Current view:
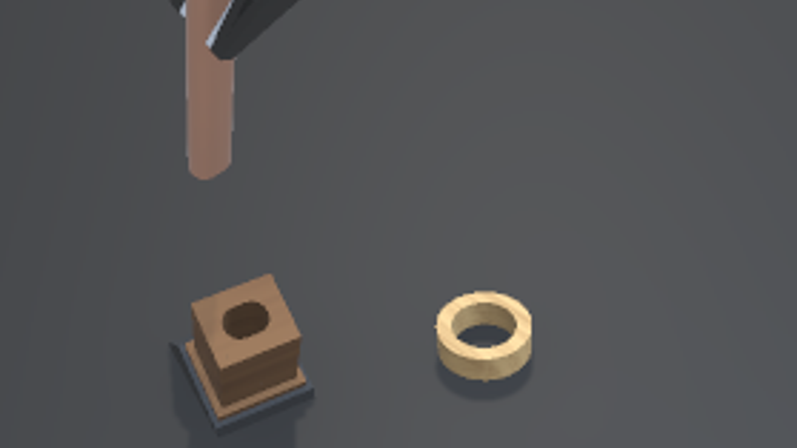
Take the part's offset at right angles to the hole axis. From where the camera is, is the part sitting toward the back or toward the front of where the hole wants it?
back
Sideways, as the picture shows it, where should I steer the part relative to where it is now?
Further right
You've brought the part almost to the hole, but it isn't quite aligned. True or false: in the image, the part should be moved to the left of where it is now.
False
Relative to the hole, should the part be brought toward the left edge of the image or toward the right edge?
It should be brought toward the right edge.
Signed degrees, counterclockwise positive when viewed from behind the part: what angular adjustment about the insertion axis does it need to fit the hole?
-15
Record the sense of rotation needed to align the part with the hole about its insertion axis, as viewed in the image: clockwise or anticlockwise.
clockwise
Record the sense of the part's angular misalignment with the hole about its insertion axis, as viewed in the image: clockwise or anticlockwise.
anticlockwise
